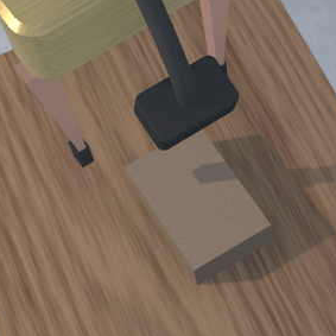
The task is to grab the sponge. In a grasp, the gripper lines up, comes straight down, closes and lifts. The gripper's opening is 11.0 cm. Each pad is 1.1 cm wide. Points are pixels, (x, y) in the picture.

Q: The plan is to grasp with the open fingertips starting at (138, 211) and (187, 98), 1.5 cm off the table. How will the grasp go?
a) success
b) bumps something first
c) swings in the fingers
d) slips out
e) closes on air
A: d
